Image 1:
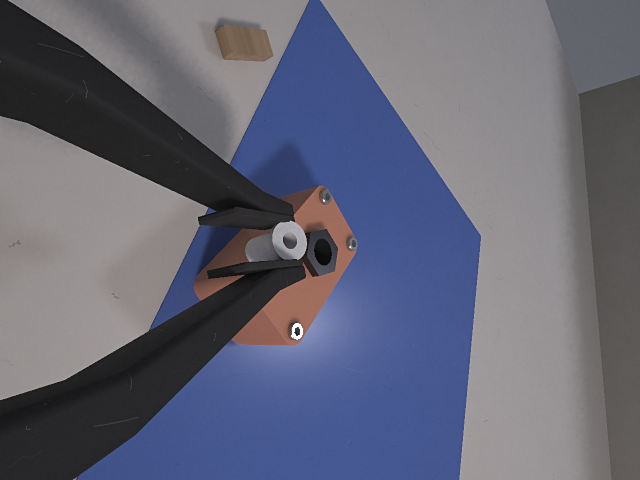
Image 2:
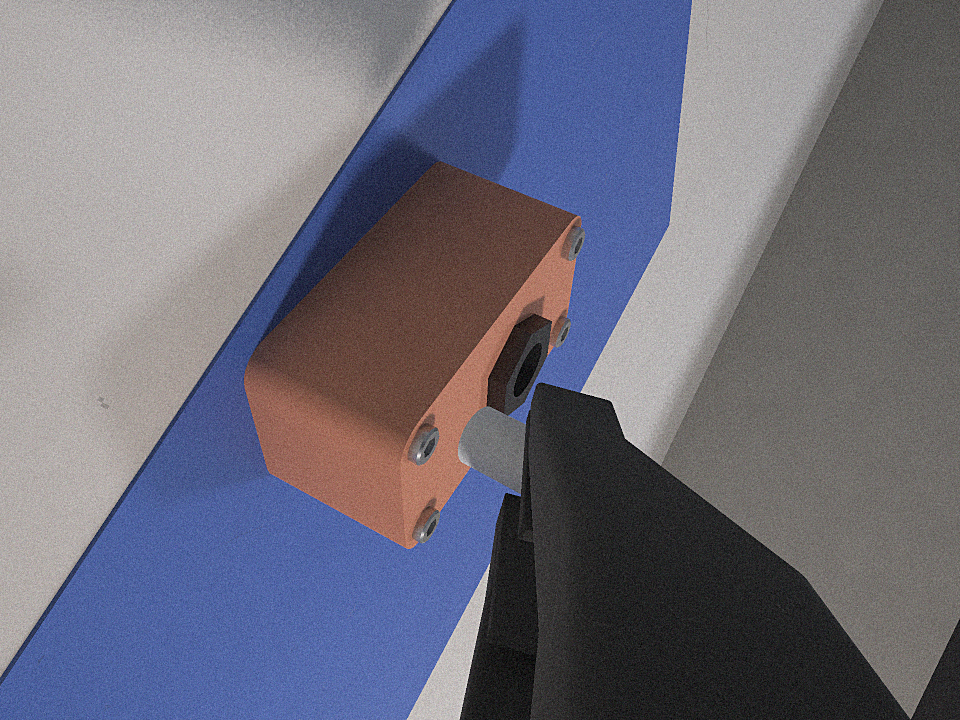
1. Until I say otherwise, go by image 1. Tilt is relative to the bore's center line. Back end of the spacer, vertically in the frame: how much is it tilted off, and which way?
4°, up

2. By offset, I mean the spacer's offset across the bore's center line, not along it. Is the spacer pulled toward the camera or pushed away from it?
pulled

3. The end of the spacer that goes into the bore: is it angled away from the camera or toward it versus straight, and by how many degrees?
Away from the camera, 11°

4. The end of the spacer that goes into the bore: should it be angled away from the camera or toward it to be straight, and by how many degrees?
Toward the camera, 11°

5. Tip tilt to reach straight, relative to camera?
11° toward the camera.
